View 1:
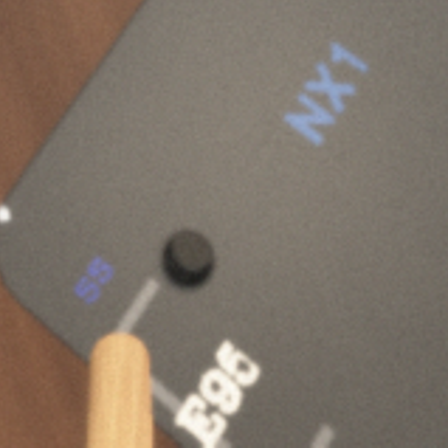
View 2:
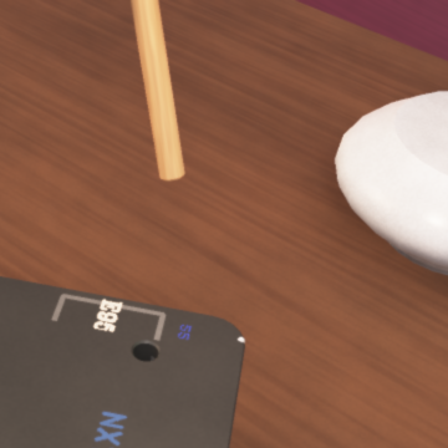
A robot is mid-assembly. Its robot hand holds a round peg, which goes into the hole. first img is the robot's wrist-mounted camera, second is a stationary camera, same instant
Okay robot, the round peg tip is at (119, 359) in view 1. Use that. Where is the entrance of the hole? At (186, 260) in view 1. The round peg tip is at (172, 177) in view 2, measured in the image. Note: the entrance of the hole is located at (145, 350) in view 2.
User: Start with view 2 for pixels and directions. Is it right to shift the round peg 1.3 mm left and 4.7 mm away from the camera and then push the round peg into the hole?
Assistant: No. That move goes the wrong way. Swing the round peg's back end 15° right and 16° towards the camera, pivoting on its tip. Move the round peg 1.3 mm left and 4.7 mm towards the camera. Then push it straight in.
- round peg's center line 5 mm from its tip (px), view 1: (119, 396)
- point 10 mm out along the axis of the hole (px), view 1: (182, 270)
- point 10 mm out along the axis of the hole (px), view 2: (149, 317)
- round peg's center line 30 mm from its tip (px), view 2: (147, 17)
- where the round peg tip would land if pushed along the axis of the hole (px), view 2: (153, 336)
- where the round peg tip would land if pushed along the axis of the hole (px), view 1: (156, 293)
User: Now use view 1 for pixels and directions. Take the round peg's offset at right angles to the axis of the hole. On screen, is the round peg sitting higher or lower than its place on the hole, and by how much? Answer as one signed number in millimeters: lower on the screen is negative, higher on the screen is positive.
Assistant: -3.3 mm
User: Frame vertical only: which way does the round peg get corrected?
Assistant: Toward the top
